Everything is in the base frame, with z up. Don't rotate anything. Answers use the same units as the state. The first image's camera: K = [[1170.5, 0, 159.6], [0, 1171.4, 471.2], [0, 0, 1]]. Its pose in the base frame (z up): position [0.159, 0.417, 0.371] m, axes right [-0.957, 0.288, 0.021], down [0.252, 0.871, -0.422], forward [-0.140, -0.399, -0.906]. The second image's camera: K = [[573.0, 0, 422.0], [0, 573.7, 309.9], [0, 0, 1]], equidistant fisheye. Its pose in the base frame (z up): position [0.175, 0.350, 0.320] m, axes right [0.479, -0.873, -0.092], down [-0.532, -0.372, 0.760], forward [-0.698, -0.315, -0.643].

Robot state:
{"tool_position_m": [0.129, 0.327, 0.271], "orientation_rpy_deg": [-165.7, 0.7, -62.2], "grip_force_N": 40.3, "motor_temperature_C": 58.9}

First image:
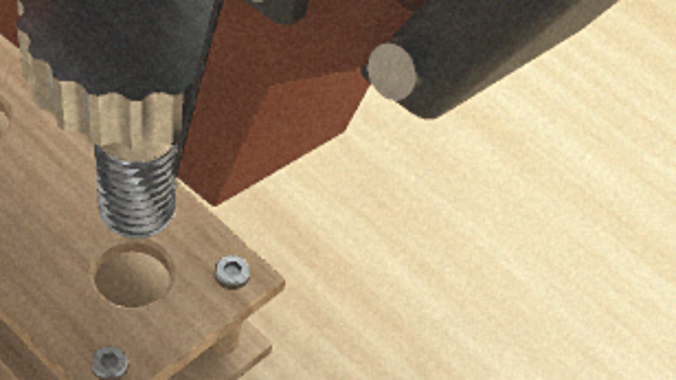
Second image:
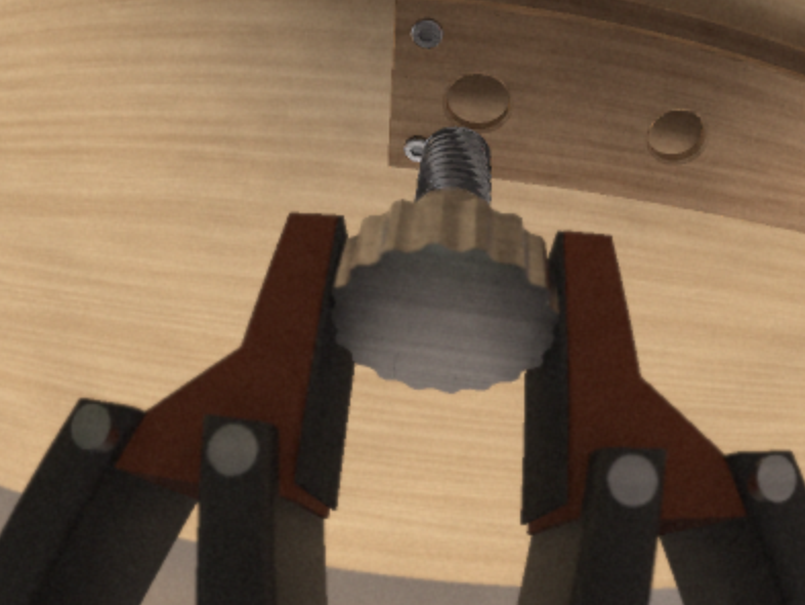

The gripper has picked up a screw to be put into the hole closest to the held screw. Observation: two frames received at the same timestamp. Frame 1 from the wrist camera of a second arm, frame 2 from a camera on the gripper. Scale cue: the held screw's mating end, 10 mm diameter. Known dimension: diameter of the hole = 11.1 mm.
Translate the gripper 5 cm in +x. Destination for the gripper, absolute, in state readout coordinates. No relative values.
[0.179, 0.327, 0.271]
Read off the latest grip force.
40.3 N
